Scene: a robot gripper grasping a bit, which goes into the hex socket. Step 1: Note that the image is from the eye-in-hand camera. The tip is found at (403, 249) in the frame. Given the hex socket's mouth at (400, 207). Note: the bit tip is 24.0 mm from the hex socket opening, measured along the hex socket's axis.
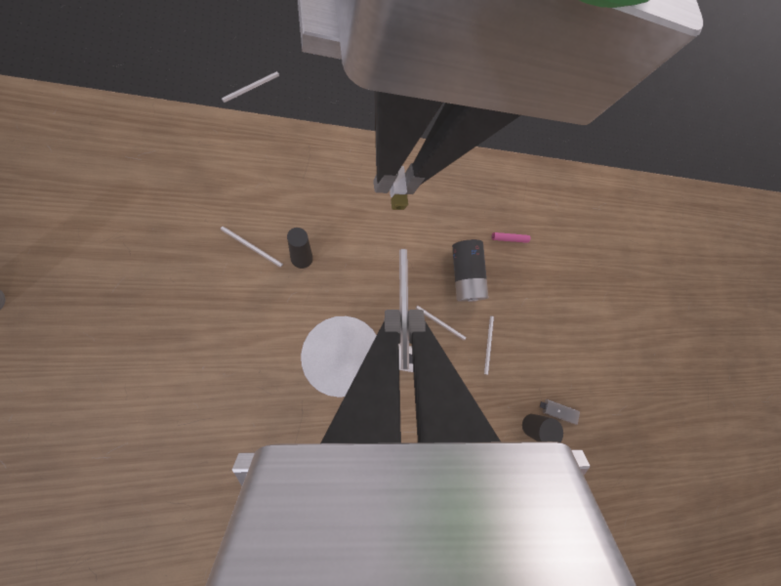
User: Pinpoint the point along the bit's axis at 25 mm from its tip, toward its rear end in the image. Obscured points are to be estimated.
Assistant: (403, 295)
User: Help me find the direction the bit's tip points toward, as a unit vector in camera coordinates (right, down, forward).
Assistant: [-0.01, -0.99, 0.13]
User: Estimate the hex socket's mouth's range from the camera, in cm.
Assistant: 18.2 cm
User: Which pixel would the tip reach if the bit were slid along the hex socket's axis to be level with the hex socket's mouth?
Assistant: (398, 207)
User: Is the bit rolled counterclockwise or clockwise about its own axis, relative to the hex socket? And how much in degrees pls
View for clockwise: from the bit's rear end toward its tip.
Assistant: Unclear from this view: probably between 1° clockwise and 57° counterclockwise. I'd look again from closer, or from another side.
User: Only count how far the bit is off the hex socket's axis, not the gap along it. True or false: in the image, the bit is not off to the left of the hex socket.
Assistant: False
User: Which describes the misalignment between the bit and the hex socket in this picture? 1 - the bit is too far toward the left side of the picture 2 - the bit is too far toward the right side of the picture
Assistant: 1
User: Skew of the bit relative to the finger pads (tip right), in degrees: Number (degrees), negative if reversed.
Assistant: -1
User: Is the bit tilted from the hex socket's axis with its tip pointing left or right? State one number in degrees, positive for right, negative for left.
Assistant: 5
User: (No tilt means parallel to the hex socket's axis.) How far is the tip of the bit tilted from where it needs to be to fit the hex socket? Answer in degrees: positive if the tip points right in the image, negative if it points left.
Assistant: +5°
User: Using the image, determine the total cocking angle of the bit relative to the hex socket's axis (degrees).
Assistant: 5
